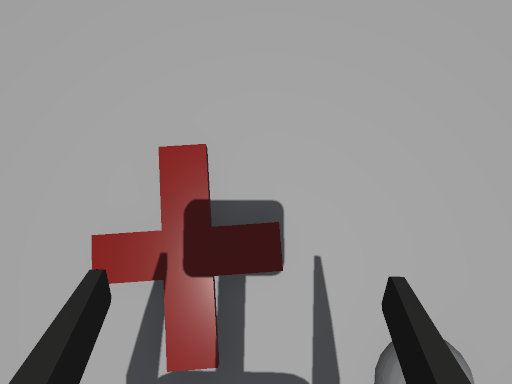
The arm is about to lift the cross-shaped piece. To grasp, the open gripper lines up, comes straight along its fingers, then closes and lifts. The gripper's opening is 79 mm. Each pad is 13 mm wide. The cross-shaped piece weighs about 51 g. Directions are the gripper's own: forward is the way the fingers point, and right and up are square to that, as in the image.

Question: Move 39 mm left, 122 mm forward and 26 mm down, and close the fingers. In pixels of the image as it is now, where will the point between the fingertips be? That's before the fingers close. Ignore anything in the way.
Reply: (183, 166)

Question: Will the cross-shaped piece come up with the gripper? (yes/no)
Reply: yes
